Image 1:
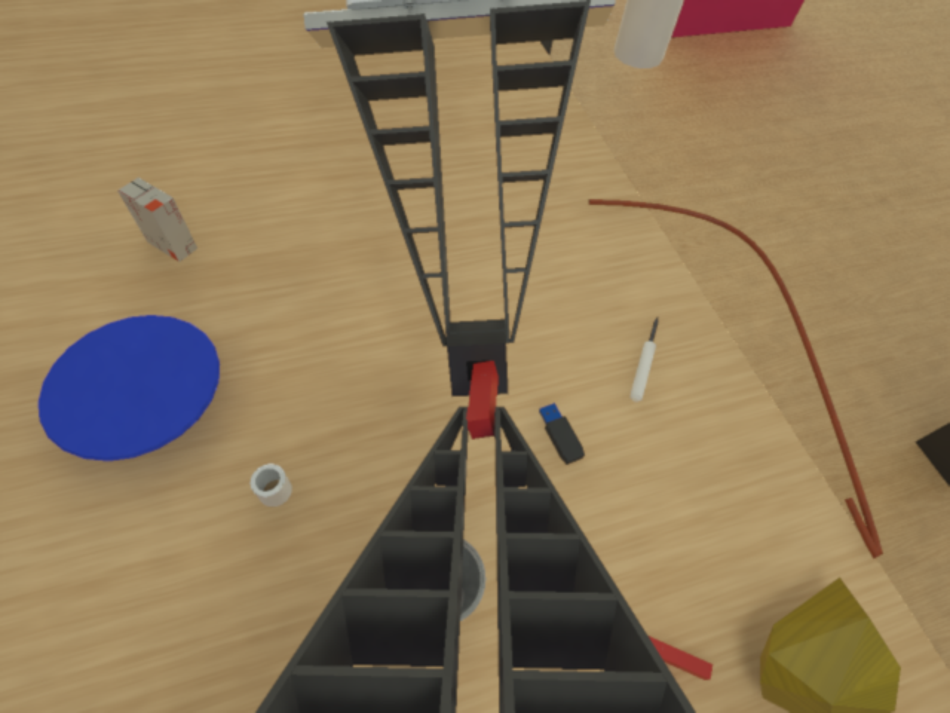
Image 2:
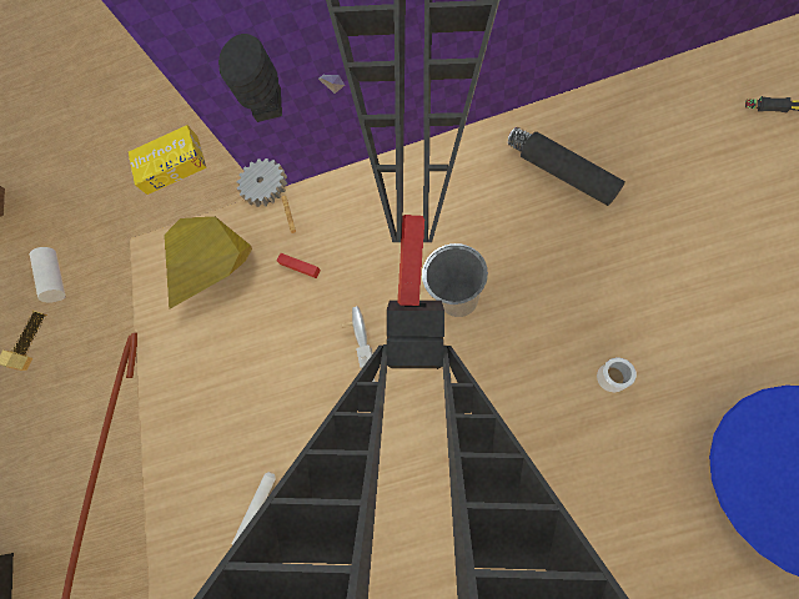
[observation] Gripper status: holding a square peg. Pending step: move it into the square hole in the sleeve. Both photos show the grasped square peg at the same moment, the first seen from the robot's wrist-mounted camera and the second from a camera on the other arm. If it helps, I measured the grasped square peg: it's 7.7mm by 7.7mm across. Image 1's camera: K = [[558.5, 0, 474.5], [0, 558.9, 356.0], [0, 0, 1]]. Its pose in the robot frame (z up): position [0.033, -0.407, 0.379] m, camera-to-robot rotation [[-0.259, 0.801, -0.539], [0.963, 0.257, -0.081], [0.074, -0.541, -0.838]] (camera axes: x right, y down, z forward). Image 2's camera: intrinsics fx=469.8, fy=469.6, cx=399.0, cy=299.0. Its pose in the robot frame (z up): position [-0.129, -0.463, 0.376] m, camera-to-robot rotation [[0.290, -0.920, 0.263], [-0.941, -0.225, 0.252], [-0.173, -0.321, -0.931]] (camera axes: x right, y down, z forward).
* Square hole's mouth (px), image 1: (478, 370)
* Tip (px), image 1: (486, 370)
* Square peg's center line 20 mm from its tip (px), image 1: (482, 401)
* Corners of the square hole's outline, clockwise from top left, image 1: (466, 361), (489, 360), (490, 380), (467, 381)
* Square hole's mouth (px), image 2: (415, 305)
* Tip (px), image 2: (408, 303)
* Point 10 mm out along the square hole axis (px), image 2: (415, 280)
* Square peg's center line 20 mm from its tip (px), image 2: (411, 254)
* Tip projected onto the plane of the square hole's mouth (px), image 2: (408, 305)
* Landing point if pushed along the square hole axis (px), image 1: (486, 370)
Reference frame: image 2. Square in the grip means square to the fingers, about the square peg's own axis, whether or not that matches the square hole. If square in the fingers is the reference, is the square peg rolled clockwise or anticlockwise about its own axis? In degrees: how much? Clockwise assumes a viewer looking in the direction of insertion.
14° anticlockwise
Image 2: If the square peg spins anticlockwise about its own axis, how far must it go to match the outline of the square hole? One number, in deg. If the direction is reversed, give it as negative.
-10
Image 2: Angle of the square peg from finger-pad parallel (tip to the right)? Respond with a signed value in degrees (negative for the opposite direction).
-3
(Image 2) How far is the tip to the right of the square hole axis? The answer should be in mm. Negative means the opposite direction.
-3
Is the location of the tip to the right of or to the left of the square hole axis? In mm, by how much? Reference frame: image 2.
3 mm left
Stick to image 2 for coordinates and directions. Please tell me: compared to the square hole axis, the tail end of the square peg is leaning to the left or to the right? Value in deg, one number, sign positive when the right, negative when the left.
3
